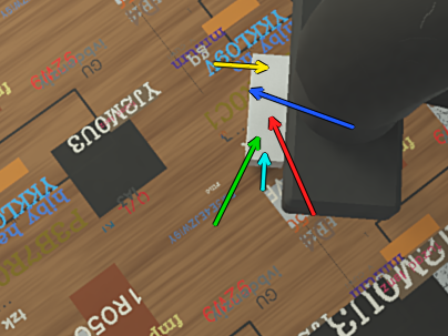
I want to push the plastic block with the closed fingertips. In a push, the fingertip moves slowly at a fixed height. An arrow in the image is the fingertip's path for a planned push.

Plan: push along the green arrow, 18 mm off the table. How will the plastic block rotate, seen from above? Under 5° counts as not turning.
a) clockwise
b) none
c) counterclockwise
b
